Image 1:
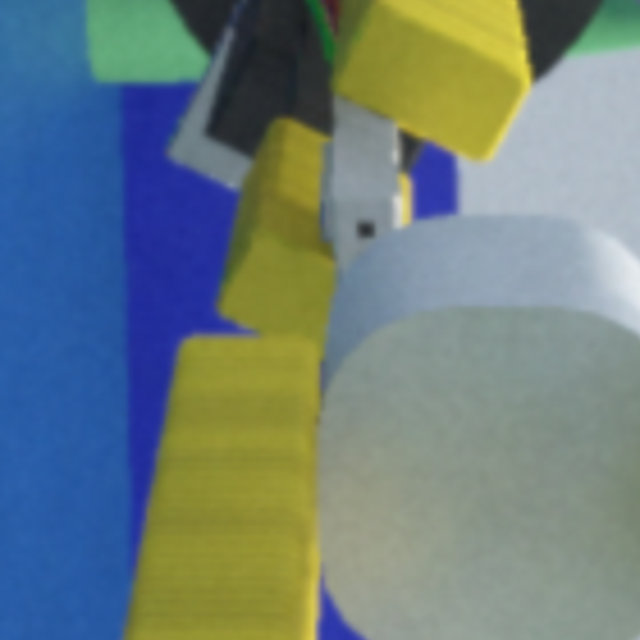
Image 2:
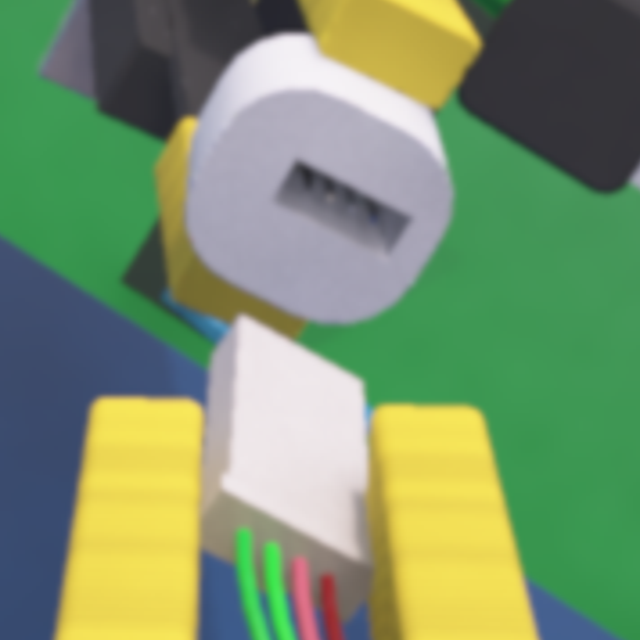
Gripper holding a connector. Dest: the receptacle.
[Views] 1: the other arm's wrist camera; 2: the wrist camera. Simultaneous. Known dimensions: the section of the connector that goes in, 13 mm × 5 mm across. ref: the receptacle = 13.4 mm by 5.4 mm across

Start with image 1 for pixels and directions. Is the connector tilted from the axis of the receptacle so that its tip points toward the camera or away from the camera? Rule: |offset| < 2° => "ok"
ok
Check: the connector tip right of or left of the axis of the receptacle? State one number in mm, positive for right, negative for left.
-10
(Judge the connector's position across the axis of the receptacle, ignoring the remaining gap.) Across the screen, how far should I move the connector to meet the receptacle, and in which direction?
10 mm to the right
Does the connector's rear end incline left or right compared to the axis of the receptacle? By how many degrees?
Left, 1°
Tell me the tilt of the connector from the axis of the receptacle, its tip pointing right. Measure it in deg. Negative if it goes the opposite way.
1
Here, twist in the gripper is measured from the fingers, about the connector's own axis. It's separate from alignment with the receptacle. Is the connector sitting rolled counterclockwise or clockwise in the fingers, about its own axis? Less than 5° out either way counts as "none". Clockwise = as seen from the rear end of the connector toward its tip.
Clockwise
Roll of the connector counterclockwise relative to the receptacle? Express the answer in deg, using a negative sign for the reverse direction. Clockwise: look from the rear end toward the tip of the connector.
-3
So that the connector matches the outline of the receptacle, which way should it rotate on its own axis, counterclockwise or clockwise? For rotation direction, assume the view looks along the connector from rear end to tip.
Counterclockwise
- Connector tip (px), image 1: [368, 276]
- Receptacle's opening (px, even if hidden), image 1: [509, 356]
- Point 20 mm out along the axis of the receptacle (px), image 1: [498, 251]
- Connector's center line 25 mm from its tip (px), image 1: [368, 176]
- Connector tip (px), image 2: [286, 367]
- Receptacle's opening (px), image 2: [342, 209]
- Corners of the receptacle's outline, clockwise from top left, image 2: [296, 158], [413, 217], [386, 260], [270, 201]
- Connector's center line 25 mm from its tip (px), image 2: [285, 521]
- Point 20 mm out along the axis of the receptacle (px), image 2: [354, 299]
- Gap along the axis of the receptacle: 18 mm
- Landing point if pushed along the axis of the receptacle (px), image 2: [282, 283]
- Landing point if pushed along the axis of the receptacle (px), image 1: [364, 373]
